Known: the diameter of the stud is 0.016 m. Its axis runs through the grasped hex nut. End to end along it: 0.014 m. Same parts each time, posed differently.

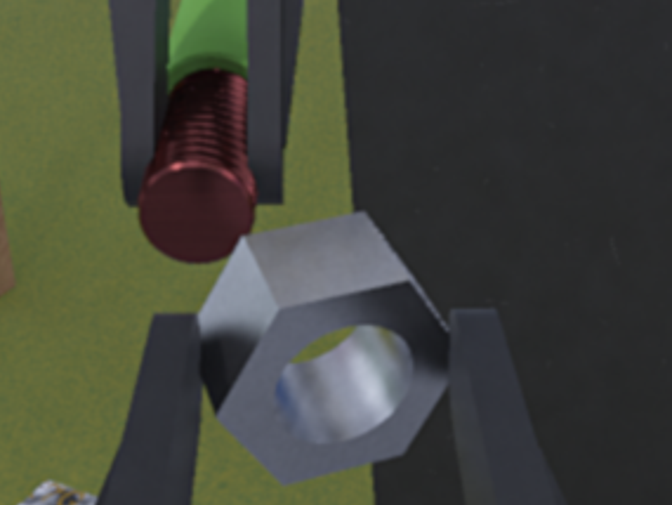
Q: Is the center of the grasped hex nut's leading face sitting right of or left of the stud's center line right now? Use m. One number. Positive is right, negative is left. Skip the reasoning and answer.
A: 0.015
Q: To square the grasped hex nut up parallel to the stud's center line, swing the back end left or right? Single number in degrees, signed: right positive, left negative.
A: -20
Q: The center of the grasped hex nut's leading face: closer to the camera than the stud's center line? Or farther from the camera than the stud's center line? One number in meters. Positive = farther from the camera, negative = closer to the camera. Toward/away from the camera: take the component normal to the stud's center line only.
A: 0.003
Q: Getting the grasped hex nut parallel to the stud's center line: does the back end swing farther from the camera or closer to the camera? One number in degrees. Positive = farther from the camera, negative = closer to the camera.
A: -4
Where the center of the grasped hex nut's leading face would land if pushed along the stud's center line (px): (304, 247)

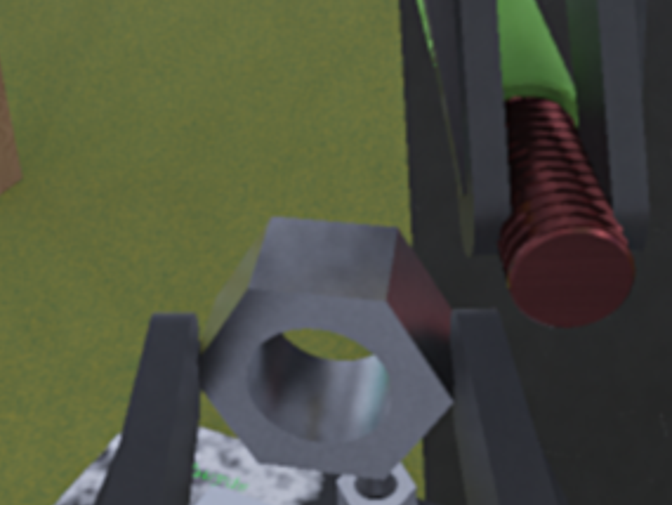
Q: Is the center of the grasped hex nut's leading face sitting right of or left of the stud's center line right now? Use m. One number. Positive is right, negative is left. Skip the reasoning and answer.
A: -0.029
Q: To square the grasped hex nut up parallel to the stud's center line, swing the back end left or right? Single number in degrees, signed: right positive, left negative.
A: 10
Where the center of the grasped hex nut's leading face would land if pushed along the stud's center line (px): (334, 292)

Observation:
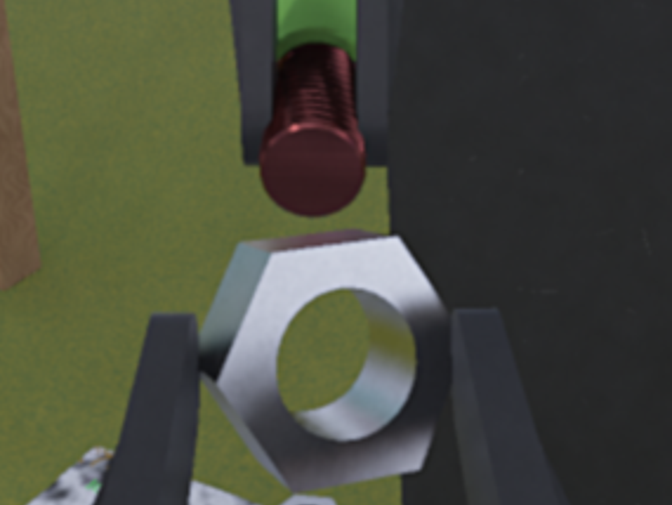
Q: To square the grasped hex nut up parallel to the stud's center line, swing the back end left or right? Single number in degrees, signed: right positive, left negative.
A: -20
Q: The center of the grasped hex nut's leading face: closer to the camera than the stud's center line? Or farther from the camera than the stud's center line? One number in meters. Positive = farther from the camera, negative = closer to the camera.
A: 0.006
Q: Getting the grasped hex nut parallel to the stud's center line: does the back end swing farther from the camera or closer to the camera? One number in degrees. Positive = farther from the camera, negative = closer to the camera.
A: 27
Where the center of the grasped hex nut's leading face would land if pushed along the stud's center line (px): (311, 209)

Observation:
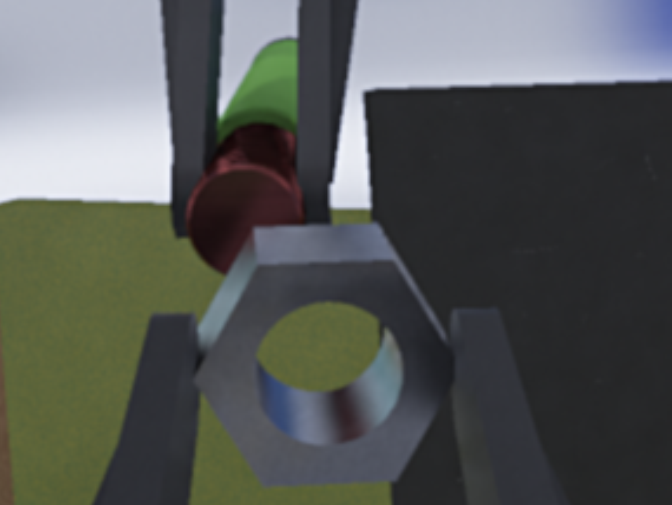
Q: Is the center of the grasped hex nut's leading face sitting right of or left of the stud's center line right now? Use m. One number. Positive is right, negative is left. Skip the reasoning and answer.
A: 0.011
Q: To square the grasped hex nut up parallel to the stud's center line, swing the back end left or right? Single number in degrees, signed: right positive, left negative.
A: -6
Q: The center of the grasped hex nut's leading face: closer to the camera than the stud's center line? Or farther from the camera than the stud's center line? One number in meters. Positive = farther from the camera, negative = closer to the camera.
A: 0.008
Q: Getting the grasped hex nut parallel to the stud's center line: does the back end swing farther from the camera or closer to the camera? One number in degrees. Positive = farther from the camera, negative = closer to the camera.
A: -1
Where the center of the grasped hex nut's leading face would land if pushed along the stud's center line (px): (319, 297)

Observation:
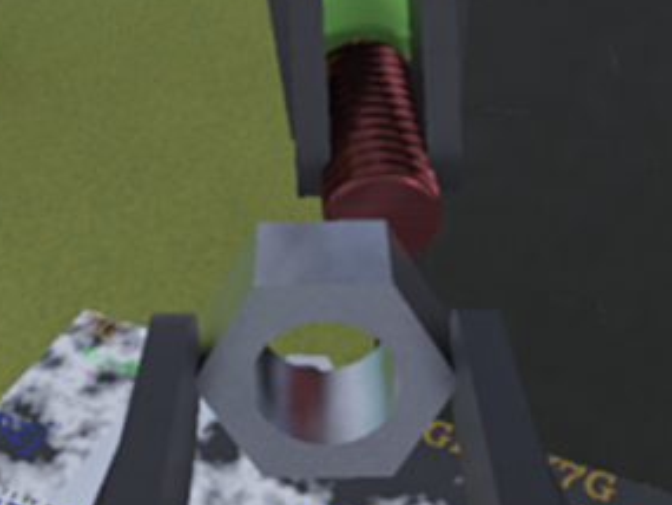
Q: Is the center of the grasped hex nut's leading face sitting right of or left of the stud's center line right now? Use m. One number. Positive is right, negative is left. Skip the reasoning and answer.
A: -0.009
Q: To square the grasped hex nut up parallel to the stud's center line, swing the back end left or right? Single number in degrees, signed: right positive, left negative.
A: 1
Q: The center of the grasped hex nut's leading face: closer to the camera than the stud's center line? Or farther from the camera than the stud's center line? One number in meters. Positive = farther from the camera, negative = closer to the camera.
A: 0.002
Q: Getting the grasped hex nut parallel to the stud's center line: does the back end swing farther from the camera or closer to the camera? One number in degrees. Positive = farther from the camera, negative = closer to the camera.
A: 11
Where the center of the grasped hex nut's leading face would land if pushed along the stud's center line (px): (318, 242)
